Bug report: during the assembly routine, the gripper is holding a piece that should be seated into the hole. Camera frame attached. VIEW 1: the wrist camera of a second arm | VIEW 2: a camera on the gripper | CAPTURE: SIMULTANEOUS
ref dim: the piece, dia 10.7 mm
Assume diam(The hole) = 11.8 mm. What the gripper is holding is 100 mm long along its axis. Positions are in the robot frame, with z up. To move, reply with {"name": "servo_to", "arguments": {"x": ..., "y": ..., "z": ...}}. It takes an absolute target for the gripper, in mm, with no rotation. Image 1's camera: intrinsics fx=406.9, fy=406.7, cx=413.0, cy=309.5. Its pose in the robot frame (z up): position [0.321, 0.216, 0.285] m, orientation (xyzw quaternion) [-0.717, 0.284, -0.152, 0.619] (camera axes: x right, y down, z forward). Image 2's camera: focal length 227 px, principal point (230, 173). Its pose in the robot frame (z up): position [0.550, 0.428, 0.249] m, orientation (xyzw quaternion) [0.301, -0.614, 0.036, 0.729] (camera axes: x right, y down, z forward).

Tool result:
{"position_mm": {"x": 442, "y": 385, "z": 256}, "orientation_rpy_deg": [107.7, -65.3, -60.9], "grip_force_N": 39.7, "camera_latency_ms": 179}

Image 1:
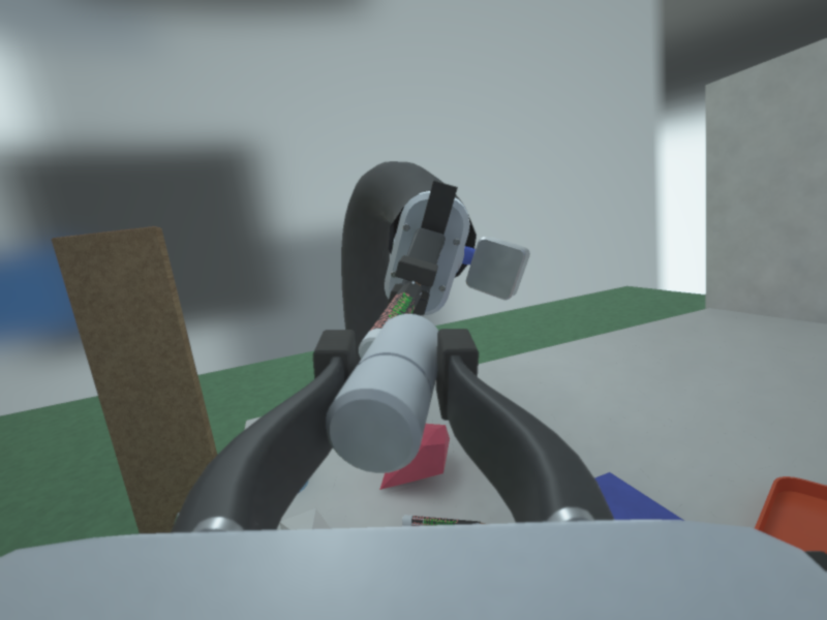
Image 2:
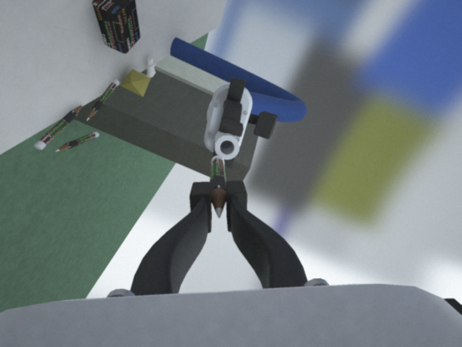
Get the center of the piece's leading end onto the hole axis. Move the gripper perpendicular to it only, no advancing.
{"name": "servo_to", "arguments": {"x": 451, "y": 375, "z": 259}}
